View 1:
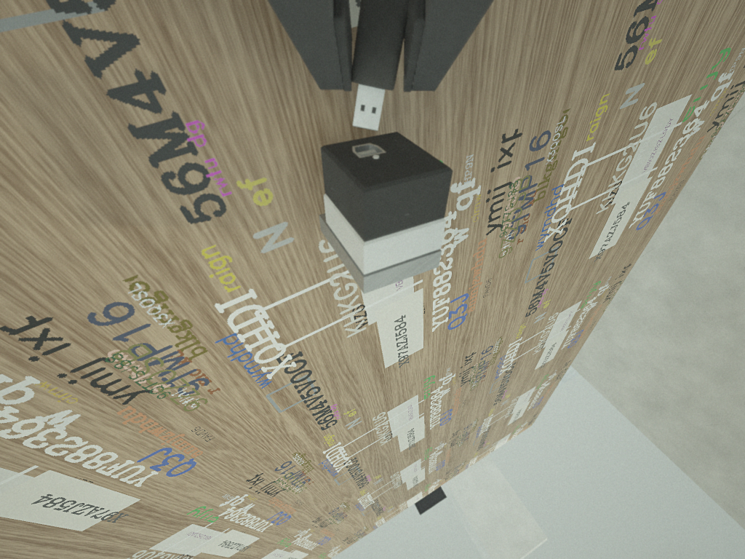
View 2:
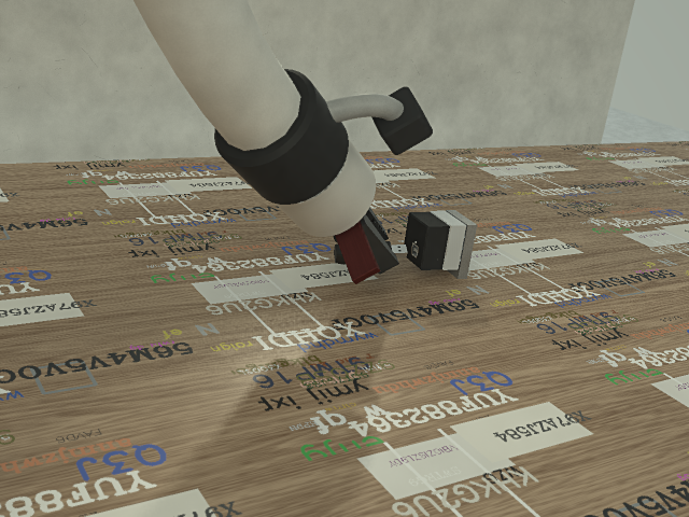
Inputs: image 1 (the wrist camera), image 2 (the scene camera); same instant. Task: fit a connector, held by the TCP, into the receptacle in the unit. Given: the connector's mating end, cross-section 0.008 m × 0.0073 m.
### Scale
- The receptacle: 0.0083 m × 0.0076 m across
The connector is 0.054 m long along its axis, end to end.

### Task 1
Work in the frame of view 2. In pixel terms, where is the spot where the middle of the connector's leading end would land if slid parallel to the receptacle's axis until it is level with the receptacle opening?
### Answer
[414, 251]

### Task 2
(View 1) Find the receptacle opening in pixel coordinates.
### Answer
[367, 149]

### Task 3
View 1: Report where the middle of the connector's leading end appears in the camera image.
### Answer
[365, 126]

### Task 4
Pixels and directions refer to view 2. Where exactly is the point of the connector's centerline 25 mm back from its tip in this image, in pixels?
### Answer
[373, 252]

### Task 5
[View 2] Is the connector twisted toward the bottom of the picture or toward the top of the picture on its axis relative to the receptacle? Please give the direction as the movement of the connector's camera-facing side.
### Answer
down

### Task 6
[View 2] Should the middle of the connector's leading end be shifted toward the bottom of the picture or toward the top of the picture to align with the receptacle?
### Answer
up

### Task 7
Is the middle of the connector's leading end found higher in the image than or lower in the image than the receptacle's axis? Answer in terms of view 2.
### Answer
lower

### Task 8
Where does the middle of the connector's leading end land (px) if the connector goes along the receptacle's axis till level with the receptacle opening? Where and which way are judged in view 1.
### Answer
[365, 149]

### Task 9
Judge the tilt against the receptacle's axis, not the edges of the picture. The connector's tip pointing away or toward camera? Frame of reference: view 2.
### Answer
toward

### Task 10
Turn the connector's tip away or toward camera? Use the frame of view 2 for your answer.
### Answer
away

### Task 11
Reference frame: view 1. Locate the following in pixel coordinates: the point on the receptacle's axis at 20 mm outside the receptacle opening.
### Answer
[366, 84]

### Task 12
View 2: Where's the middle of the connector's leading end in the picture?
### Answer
[406, 251]

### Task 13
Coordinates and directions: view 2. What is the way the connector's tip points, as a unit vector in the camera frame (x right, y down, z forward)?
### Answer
[0.99, -0.03, 0.16]

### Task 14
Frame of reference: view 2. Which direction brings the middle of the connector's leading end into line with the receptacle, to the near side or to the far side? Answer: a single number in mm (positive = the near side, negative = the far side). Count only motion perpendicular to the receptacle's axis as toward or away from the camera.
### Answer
0

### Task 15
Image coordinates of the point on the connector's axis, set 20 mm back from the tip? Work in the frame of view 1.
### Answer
[376, 54]

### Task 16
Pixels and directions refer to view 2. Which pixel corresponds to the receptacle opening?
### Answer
[414, 250]

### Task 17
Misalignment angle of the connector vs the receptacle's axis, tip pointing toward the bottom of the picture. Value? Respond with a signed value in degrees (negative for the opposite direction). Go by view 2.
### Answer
1

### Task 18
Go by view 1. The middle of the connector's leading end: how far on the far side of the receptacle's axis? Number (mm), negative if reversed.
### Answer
0
